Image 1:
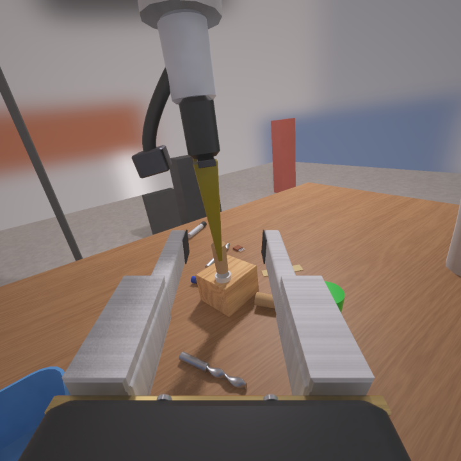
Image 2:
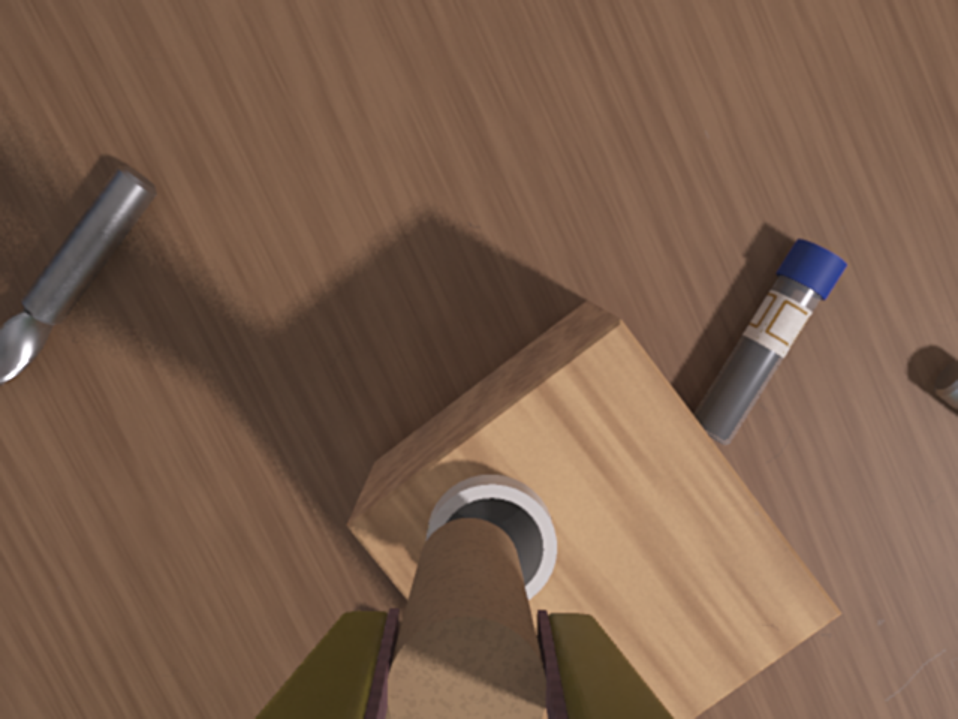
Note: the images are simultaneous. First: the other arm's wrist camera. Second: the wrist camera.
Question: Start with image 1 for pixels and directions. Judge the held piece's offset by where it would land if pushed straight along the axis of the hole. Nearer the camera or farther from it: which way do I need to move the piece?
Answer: Farther from it.
